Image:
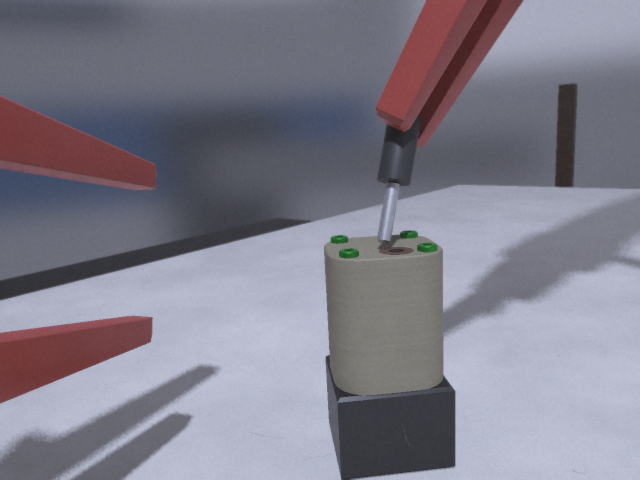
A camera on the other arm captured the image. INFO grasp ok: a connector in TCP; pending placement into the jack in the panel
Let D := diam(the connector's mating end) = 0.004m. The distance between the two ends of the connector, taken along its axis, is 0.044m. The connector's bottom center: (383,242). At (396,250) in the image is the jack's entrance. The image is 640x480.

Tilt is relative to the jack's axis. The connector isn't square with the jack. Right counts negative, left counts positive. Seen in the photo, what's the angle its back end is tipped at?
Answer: -11°
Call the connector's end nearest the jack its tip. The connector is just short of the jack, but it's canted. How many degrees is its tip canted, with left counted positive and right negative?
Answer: +11°
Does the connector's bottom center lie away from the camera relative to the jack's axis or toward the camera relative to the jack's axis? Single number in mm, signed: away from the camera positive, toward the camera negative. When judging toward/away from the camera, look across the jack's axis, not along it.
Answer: 1.3
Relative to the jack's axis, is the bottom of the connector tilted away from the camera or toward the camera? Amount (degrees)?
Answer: 18 deg toward
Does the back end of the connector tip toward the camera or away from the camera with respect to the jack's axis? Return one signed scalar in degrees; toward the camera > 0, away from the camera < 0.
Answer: -18
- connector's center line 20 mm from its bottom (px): (394,175)
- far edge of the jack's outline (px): (396,249)
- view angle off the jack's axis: 77 deg
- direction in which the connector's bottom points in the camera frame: [-0.17, 0.98, -0.08]
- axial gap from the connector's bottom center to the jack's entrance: 2.2 mm
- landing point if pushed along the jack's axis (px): (383,250)
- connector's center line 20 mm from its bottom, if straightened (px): (381,173)
